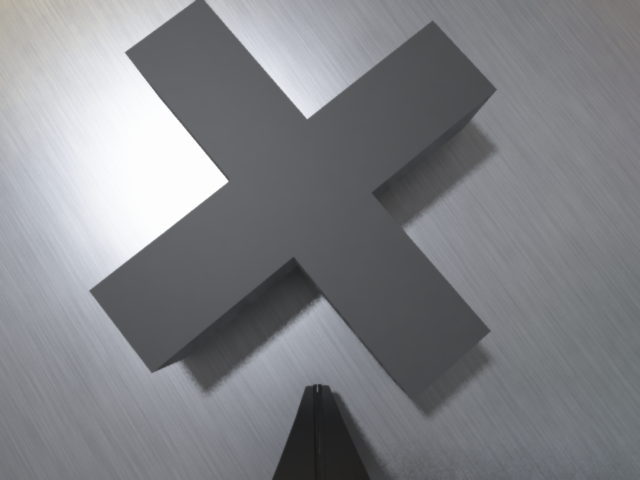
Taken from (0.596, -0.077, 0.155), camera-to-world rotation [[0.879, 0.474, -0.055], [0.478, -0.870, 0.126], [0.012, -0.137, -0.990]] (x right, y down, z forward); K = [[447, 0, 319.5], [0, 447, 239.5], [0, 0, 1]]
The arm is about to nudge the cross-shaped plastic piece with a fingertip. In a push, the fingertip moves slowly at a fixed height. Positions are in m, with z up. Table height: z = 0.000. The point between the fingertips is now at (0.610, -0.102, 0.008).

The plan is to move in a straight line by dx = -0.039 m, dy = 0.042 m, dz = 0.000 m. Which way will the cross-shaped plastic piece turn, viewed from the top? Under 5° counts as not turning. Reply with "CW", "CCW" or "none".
CW
